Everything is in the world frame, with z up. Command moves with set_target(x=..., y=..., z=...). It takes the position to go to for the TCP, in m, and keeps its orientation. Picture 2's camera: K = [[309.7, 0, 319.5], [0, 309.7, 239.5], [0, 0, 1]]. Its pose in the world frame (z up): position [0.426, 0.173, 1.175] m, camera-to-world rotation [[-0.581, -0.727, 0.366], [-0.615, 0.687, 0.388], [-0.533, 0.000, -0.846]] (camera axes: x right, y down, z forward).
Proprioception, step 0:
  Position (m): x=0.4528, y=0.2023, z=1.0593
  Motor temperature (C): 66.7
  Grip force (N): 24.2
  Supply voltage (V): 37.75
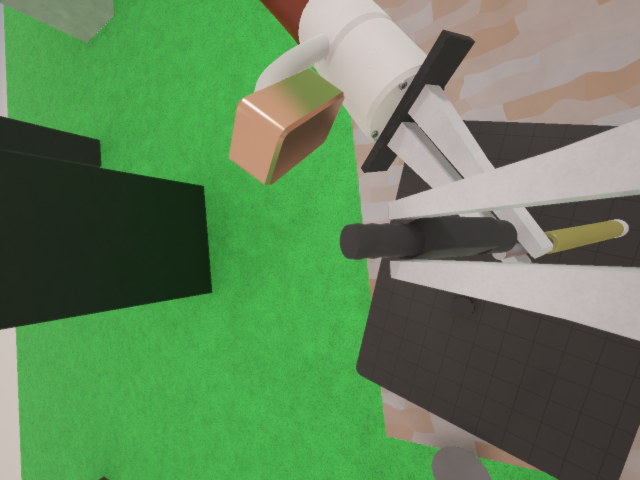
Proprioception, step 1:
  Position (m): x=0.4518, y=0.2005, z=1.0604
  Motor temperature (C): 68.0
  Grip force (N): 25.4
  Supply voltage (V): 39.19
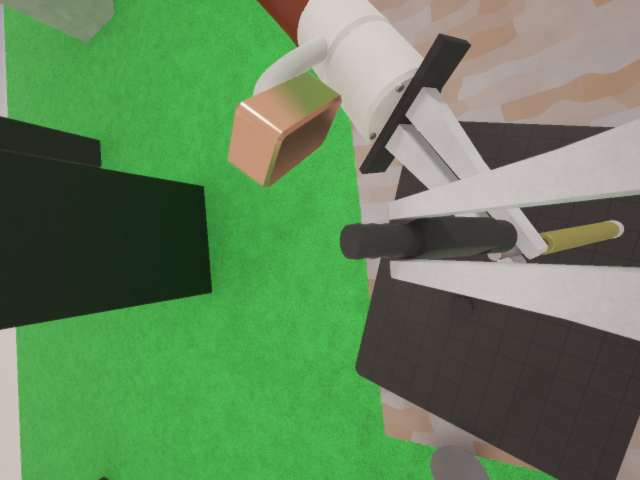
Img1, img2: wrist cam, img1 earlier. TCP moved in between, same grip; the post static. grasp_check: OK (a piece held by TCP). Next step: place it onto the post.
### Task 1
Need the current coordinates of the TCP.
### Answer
x=0.4518, y=0.2005, z=1.0604
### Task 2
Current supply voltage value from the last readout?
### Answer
39.19 V
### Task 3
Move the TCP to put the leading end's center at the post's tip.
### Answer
set_target(x=0.4477, y=0.2081, z=1.0573)
